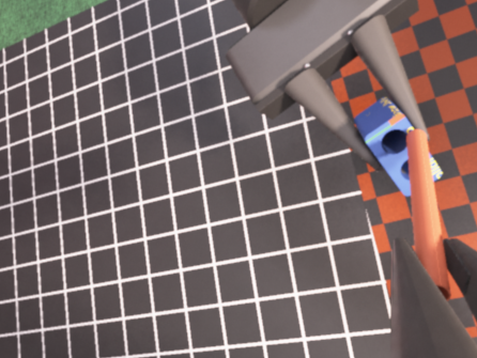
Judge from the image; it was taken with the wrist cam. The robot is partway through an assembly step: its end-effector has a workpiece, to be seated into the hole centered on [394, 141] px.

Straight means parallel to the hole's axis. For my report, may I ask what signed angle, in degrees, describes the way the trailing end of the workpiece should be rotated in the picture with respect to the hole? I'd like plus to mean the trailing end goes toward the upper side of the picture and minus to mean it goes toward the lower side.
+9°
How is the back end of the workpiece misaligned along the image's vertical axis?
Tilted down
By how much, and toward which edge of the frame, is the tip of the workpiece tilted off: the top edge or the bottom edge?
9° toward the top edge
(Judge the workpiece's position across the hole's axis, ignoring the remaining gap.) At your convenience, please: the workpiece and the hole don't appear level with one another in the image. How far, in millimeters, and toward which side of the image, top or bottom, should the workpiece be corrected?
Toward the bottom, 4 mm
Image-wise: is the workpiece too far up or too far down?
Too far up
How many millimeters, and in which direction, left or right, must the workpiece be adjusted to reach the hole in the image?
10 mm, left
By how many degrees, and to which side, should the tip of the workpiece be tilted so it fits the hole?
13° to the left
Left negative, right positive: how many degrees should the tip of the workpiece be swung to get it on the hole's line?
-13°
